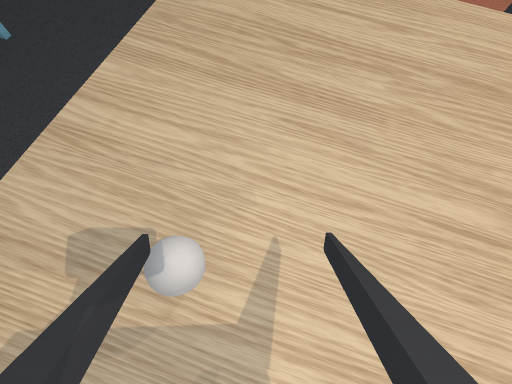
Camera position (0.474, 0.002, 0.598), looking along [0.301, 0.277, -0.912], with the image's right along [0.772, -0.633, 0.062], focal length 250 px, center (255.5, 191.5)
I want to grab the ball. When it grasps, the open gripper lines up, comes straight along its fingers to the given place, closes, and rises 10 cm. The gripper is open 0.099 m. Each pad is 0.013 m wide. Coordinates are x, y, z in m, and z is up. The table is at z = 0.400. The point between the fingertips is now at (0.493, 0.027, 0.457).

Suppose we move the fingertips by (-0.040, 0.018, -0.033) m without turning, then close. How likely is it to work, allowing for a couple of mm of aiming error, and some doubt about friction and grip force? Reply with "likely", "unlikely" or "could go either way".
likely

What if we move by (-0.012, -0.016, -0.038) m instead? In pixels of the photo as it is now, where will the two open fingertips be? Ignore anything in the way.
(164, 284) and (311, 281)

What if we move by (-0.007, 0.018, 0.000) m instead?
(121, 225) and (294, 224)

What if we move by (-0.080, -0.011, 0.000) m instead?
(0, 373) and (224, 364)
